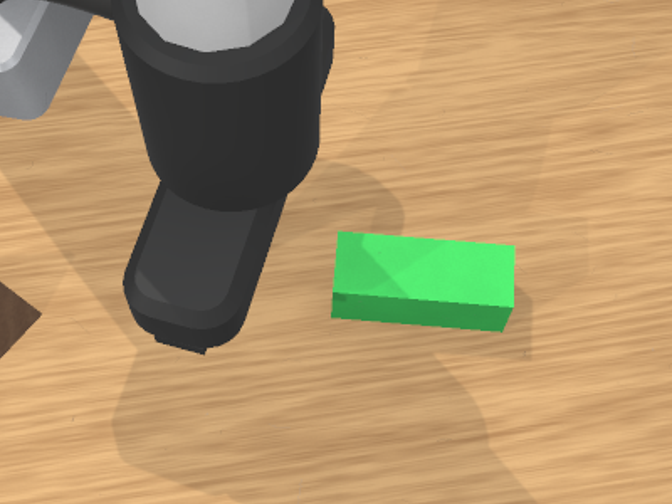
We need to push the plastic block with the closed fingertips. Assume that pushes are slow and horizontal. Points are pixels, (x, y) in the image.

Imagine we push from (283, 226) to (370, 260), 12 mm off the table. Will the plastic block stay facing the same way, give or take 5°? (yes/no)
yes
